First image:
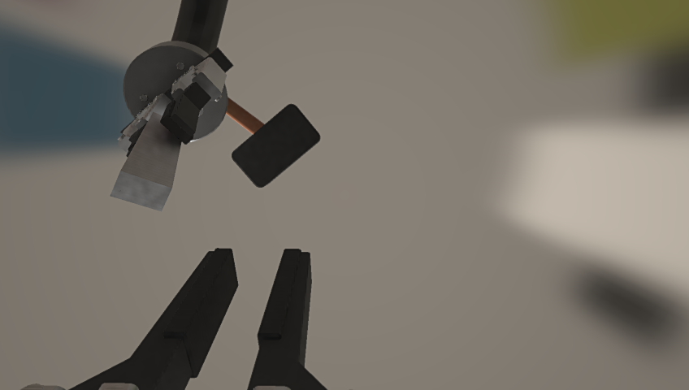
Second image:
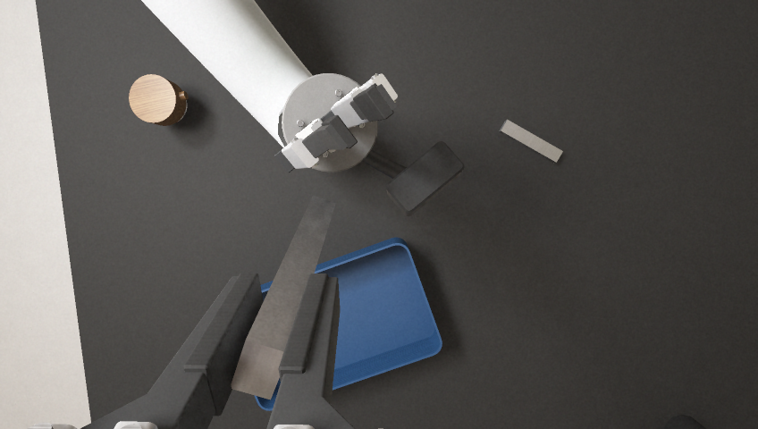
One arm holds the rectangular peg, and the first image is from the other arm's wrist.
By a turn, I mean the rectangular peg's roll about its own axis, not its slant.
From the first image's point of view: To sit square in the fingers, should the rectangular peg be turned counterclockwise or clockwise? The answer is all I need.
clockwise

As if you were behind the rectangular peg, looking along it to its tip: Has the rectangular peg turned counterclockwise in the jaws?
no

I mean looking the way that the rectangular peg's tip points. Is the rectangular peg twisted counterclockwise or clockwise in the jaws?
clockwise
